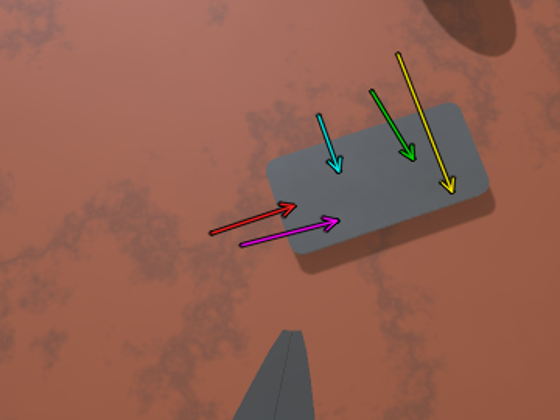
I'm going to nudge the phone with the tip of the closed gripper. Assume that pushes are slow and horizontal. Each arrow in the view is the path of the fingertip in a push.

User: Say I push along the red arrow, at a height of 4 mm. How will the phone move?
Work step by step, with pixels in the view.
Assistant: The push goes from [211, 233] to [293, 206].
In the view, it goes mostly right.
The center of mass is at [376, 177].
The push's line passes through the center of mass.
Pushing right, through the center of mass, slides it with almost no turn.
Answer: It slides along with almost no turn.
